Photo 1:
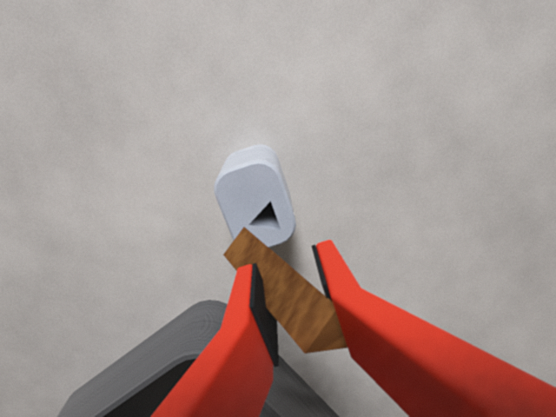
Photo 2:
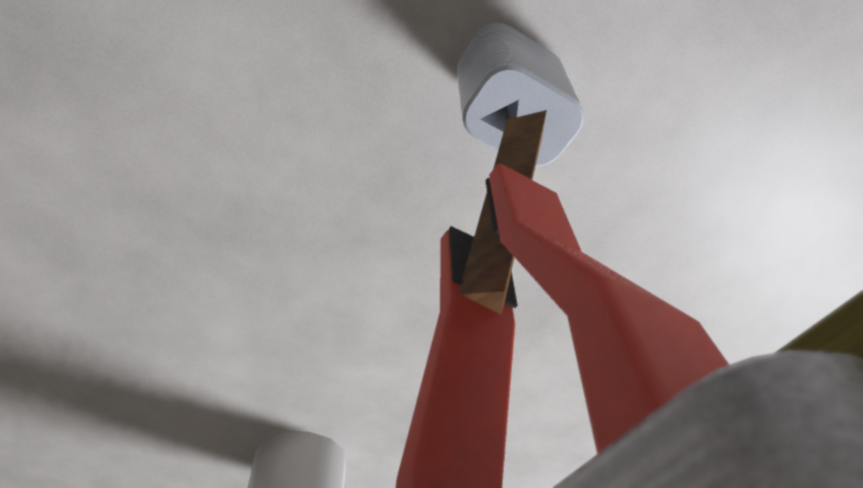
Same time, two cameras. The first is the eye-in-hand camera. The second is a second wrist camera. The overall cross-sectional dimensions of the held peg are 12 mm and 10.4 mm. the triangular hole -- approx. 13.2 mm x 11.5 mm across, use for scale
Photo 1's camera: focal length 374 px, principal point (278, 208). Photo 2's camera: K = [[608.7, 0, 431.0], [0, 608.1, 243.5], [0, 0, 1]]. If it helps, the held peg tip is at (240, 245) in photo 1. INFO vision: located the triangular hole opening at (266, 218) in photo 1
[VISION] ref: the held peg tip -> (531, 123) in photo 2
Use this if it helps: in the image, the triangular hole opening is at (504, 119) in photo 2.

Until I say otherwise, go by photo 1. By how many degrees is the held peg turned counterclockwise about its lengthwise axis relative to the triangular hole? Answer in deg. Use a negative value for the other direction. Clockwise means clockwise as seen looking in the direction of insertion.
0
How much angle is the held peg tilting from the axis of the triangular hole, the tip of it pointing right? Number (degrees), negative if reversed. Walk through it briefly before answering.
Tip at (240, 245)
50 mm back along its center line: (314, 319)
If it were straight, that would be at (226, 340)
The difference has a component of 87.6 px right
At about 4.41 px/mm, that's 87.6 / 4.41 = 19.9 mm
Its tail end leans asin(19.9 / 50) = 23° that way, so its tip points left
Answer: -23
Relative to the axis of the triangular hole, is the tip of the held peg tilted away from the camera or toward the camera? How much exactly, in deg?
Away, 5 deg
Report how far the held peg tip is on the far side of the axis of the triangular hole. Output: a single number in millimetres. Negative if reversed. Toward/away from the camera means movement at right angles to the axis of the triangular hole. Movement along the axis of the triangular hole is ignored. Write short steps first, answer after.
Photo 1: tip at (240, 245), triangular hole at (266, 218)
Photo 2: tip at (531, 123), triangular hole at (504, 119)
Let g be the gap along the axis, d the offset away from photo 1's camera, and s the offset to the right in photo 1
s ≈ -8.7 mm
In photo 1 it looks 9.2 mm out along the axis: 0.35 g + 0.93 d + 0.08 s = 9.2
In photo 2 it looks 3.0 mm out along the axis: 0.48 g - 0.83 d + 0.3 s = 3.0
Solving: g = 18.2 mm, d = 3.8 mm
Answer: 3.8
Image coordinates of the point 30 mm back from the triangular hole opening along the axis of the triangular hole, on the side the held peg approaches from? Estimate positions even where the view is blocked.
(266, 252)
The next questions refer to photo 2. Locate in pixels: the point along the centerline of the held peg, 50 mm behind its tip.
(494, 275)
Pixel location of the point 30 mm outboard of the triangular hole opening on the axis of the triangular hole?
(516, 171)
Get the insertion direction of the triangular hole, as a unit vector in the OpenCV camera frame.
[-0.02, -0.63, 0.78]
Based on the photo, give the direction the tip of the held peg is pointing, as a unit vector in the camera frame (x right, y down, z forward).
[0.26, -0.81, 0.53]
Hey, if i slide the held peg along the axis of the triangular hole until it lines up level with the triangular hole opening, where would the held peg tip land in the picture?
(522, 94)
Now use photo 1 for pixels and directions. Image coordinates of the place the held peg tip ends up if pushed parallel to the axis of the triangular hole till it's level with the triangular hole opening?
(244, 225)
